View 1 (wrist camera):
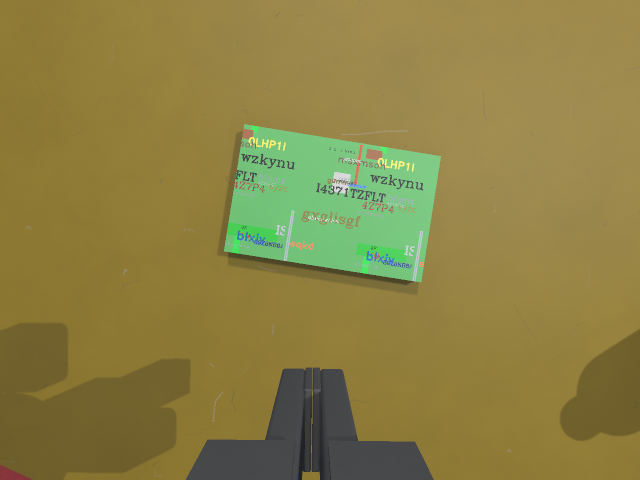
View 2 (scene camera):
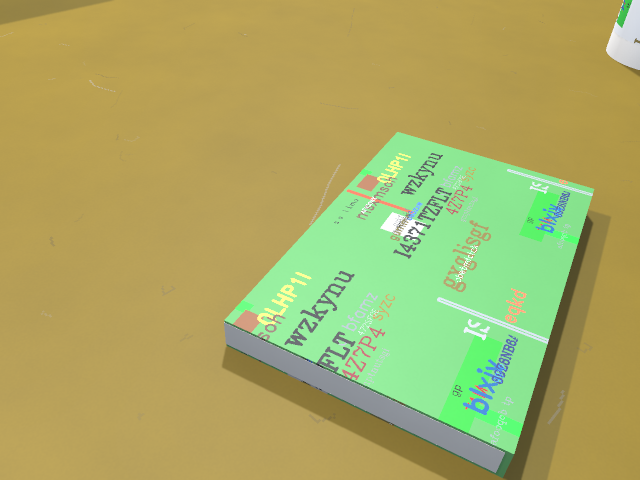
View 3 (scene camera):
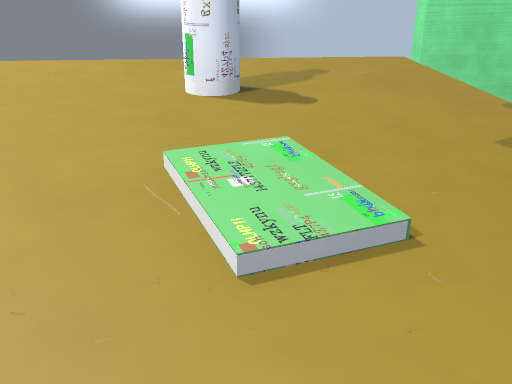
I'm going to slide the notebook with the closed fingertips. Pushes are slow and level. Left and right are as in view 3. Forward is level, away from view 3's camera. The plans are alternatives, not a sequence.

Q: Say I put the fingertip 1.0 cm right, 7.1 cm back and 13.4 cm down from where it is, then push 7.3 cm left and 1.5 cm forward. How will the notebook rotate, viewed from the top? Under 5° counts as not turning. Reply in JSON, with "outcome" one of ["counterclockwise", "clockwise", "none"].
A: {"outcome": "clockwise"}

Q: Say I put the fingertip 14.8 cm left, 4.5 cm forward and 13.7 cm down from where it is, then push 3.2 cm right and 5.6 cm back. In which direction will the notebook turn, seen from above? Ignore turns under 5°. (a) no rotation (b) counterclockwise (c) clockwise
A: b

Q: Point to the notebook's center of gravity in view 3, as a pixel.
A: [268, 189]

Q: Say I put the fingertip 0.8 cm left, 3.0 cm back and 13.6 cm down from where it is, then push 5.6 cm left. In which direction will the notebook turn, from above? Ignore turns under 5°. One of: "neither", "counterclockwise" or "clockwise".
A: neither

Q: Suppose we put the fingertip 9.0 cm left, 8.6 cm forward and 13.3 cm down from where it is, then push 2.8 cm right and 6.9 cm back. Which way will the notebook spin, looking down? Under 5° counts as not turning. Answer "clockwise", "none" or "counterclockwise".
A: clockwise

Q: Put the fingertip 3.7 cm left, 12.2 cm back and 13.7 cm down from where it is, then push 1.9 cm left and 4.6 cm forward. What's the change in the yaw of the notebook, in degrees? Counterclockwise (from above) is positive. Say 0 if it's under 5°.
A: 0
